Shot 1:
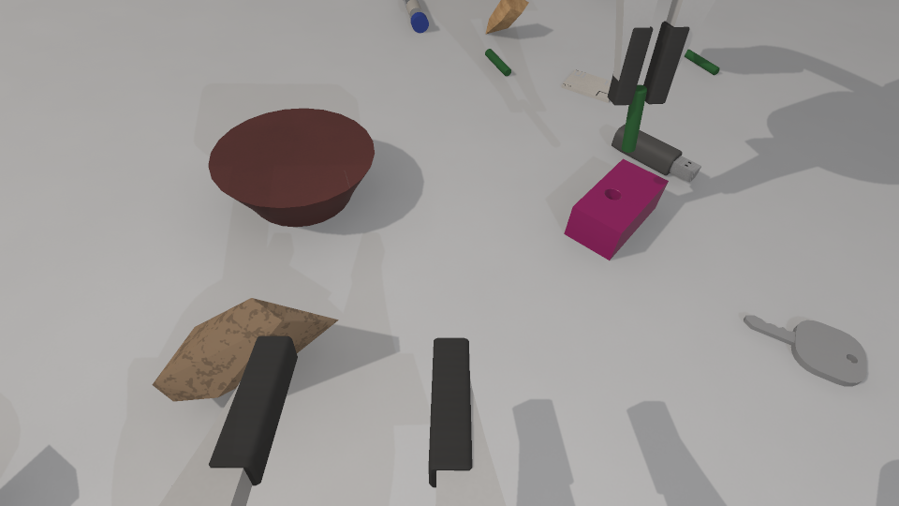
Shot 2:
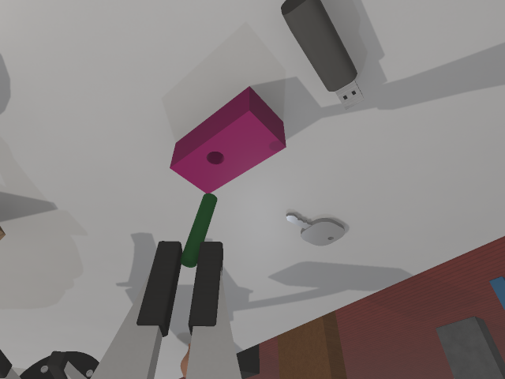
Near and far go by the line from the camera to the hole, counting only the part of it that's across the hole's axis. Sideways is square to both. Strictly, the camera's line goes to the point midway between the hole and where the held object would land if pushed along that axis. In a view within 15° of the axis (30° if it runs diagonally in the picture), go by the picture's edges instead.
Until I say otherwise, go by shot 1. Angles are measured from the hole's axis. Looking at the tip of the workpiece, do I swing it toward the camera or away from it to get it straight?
Toward
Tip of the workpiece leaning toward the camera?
No
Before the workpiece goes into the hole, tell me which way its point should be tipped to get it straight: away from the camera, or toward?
Toward
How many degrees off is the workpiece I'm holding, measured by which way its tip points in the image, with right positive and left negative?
8°
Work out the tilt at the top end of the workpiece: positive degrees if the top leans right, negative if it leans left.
-8°
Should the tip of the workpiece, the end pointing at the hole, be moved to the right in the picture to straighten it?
No
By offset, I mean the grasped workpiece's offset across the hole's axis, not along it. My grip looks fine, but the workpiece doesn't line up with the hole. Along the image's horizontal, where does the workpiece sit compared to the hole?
To the left of it.
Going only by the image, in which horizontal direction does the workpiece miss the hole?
Leftward
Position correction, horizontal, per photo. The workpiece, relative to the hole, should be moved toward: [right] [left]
Right
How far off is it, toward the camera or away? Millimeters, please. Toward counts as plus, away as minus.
-1.3 mm
